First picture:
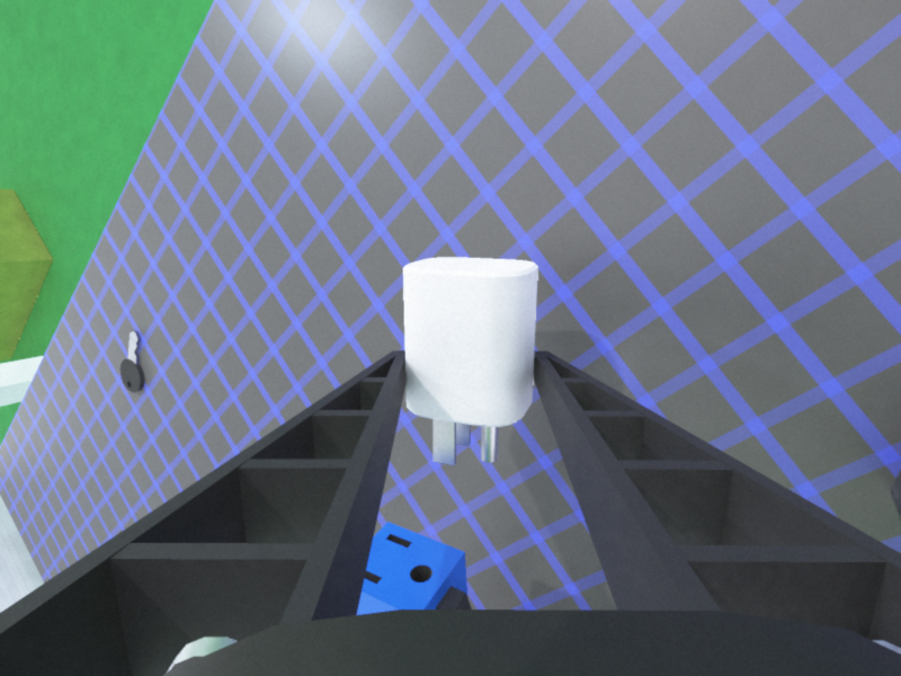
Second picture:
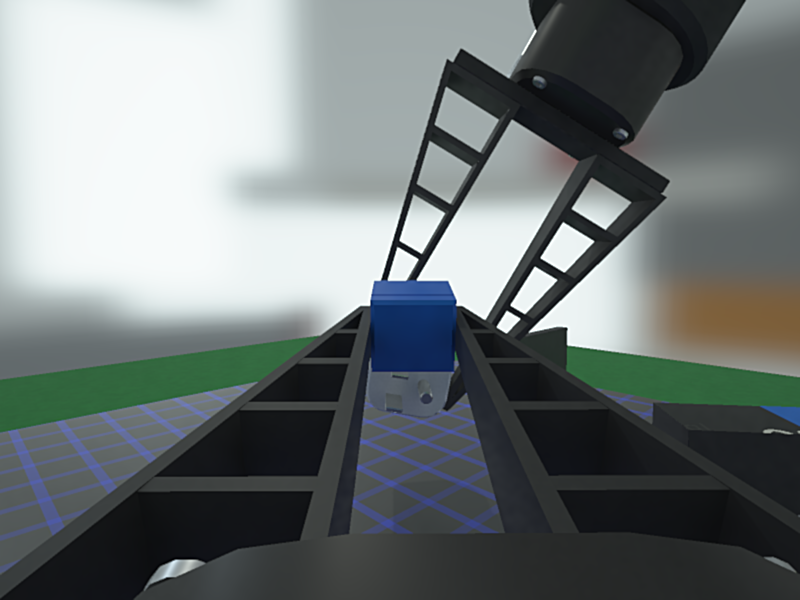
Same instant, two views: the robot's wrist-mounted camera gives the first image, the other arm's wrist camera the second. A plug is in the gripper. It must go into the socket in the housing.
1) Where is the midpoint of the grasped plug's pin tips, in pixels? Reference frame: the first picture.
(469, 456)
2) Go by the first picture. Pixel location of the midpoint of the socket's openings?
(400, 564)
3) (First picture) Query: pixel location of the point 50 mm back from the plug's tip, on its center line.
(471, 283)
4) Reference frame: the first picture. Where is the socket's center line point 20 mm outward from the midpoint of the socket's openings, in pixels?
(392, 498)
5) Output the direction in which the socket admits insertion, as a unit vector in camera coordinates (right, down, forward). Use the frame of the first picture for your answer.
[0.06, 0.92, 0.39]
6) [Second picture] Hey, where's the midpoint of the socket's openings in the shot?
(410, 312)
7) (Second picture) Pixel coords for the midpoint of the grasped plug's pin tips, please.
(410, 395)
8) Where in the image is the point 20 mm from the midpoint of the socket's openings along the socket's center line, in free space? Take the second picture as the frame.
(409, 296)
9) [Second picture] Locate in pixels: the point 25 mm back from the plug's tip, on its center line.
(407, 376)
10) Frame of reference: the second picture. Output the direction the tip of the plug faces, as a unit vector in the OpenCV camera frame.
[0.03, 0.13, -0.99]
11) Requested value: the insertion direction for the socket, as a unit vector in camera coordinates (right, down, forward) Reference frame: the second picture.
[0.01, 0.27, -0.96]
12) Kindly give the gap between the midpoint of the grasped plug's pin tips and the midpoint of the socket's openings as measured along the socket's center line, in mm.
9.4 mm
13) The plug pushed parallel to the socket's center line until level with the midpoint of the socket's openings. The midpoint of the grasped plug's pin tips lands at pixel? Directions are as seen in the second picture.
(411, 408)
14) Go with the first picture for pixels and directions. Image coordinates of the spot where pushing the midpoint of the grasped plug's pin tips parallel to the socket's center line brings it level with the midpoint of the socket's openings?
(470, 483)
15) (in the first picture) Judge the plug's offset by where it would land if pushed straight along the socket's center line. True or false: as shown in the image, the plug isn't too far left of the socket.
True
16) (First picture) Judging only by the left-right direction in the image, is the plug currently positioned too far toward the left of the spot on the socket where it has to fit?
No
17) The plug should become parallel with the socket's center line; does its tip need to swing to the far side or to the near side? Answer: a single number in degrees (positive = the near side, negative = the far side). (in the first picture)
-7
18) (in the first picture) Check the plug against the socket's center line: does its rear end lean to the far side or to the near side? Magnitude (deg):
far side, 7°
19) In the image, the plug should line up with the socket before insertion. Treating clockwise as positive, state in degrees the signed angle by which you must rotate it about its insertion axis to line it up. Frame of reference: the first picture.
+10°
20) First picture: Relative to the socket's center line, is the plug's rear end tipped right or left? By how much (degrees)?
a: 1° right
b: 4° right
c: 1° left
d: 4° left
b
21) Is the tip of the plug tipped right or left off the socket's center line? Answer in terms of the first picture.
left
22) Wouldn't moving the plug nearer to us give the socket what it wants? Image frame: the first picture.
Yes
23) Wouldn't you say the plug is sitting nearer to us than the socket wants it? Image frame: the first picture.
No
